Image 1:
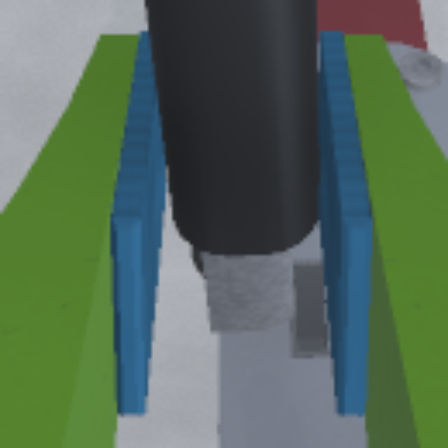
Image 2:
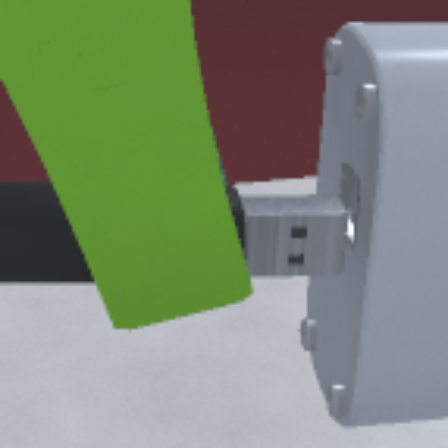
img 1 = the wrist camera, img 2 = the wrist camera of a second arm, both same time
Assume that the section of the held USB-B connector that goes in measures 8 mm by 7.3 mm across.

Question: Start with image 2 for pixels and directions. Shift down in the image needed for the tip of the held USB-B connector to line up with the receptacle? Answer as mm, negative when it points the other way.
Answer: -3.3
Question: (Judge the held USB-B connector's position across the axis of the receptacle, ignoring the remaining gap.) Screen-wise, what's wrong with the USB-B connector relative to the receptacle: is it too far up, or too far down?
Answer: It's too far down on the screen.
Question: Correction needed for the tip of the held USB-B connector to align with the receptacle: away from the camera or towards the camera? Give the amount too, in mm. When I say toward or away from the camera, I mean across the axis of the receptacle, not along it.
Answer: Away, 6.7 mm
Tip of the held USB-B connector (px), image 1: [252, 290]
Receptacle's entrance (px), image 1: [337, 306]
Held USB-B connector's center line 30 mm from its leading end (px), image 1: [235, 55]
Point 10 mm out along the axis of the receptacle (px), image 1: [336, 238]
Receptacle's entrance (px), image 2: [348, 201]
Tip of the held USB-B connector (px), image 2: [338, 229]
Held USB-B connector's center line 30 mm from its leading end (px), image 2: [79, 232]
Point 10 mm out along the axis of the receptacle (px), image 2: [268, 203]
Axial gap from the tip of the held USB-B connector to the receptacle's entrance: 3.1 mm
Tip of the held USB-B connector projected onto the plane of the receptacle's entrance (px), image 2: [364, 228]
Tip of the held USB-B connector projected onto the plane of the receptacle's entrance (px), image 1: [254, 310]
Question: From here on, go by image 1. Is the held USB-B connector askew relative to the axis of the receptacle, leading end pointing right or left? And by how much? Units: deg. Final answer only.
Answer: 0°
